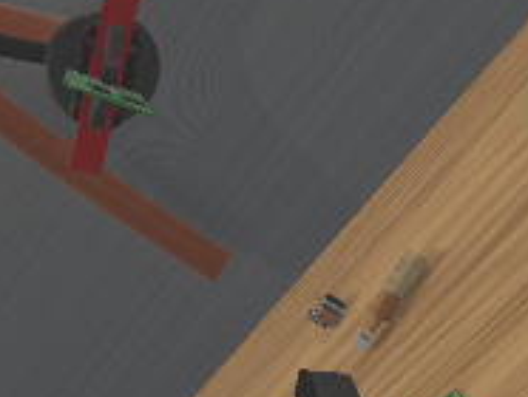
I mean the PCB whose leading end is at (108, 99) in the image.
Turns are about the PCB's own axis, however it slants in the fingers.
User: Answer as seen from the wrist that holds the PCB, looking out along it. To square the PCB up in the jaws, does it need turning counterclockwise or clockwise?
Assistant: clockwise
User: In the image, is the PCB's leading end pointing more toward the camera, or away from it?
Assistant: toward
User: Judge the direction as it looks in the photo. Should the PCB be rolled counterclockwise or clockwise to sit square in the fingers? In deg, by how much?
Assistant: 8° counterclockwise
